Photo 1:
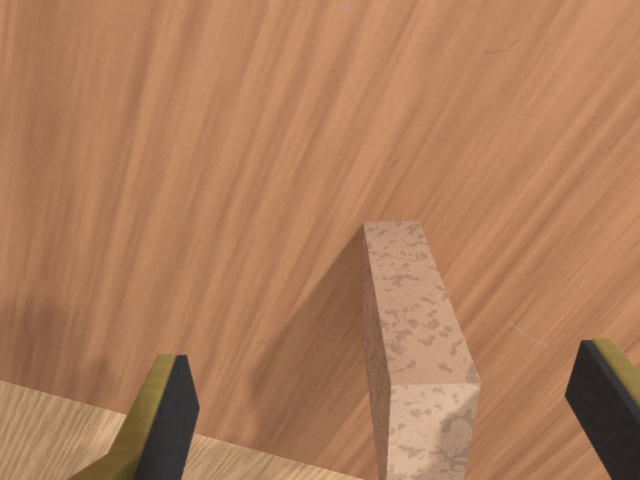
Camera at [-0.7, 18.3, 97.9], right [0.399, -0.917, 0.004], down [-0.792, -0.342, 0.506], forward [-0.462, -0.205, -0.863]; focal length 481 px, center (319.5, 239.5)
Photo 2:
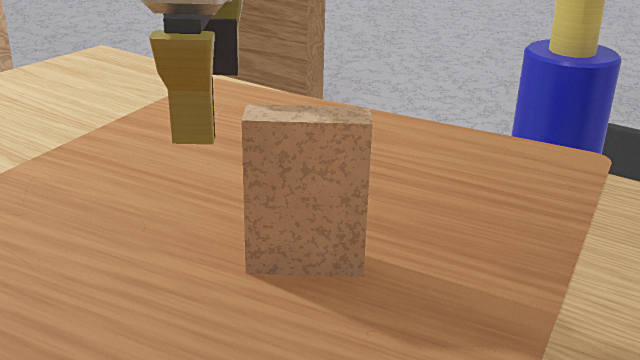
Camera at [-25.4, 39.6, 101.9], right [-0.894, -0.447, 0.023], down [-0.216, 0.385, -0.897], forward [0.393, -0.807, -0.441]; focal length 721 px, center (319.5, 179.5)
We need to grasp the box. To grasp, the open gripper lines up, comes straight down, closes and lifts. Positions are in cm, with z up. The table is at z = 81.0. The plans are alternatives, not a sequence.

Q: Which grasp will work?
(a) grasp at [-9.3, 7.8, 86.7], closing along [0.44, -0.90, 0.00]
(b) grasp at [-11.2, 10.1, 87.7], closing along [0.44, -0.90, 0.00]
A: (b)

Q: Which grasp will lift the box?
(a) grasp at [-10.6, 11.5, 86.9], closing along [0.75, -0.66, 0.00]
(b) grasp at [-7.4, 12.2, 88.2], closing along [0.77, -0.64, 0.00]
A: (a)

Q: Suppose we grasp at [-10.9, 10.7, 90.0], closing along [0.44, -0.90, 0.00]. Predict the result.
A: The fingers miss it, and close on air.

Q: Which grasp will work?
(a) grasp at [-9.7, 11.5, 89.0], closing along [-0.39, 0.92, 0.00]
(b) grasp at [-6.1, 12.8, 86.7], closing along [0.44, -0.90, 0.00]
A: (a)

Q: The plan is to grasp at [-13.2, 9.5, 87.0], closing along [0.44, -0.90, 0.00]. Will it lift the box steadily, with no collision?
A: Yes.

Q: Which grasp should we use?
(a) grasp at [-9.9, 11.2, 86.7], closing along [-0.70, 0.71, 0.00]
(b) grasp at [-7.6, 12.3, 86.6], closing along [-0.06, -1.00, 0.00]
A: (a)

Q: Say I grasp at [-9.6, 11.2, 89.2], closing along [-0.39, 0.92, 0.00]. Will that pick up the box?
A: Yes.
